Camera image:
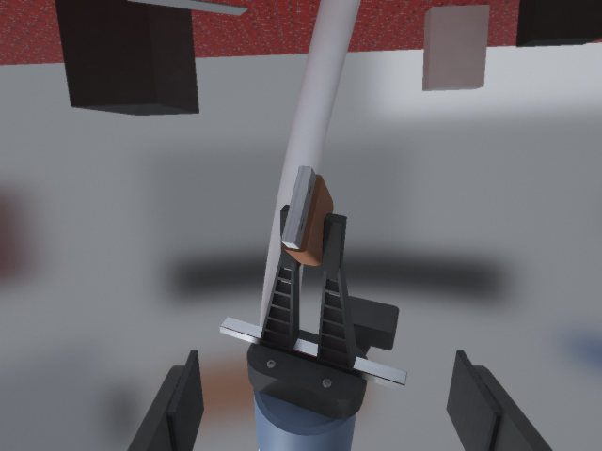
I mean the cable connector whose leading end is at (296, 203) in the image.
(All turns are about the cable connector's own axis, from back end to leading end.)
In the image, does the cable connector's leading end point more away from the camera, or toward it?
Toward
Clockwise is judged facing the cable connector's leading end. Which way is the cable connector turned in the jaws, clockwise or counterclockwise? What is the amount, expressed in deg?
3 degrees counterclockwise
